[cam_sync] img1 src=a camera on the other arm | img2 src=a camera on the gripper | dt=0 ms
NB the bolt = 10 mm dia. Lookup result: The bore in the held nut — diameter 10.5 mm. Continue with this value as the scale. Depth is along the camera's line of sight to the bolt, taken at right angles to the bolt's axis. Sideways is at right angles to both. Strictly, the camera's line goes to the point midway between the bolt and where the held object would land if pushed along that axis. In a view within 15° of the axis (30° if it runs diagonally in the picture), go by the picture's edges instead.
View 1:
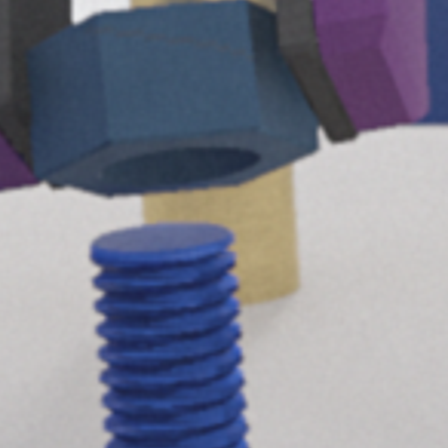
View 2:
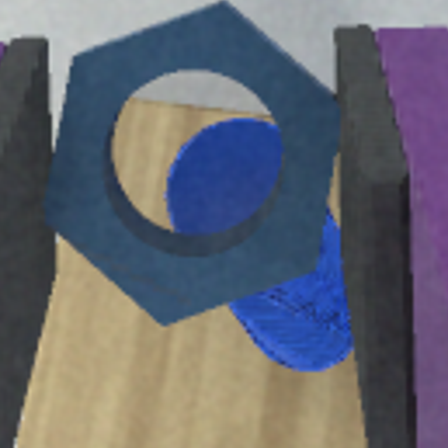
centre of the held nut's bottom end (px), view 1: (179, 167)
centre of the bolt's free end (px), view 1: (161, 236)
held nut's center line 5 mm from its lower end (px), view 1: (170, 92)
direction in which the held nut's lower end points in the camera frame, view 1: [0.11, 0.96, -0.25]
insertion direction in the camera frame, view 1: [0.08, 0.99, 0.14]
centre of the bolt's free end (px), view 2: (239, 191)
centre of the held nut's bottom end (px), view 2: (197, 147)
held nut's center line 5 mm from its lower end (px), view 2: (195, 156)
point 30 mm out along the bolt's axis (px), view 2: (153, 41)
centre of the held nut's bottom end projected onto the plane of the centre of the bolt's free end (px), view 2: (209, 167)
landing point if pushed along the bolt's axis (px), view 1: (184, 240)
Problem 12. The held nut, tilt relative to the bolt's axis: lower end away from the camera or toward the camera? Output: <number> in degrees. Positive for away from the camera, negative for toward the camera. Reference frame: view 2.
22
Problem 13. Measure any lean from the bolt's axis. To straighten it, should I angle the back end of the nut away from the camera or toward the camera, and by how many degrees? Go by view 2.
Away from the camera, 22 degrees
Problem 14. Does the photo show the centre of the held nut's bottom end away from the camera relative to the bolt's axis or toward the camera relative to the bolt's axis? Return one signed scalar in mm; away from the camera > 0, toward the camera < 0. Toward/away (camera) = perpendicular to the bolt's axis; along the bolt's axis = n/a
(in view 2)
2
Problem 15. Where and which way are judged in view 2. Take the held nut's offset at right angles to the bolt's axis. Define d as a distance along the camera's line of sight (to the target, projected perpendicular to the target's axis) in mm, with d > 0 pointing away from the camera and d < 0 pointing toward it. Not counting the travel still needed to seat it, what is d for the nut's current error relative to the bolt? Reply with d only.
2
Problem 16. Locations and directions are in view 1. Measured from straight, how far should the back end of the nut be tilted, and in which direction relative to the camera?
22°, toward the camera
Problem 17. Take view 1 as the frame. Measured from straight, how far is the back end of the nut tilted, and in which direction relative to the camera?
22°, away from the camera
